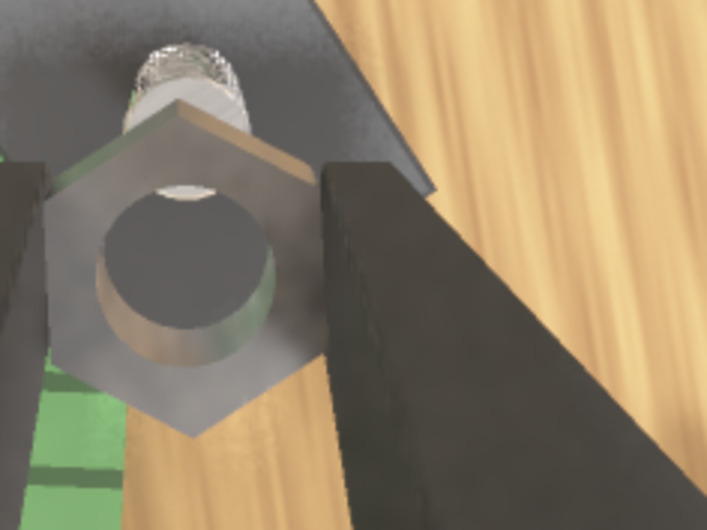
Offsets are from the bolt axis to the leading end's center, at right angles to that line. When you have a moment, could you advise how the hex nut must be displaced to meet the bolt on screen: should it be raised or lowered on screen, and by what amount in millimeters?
Raised, 4.0 mm
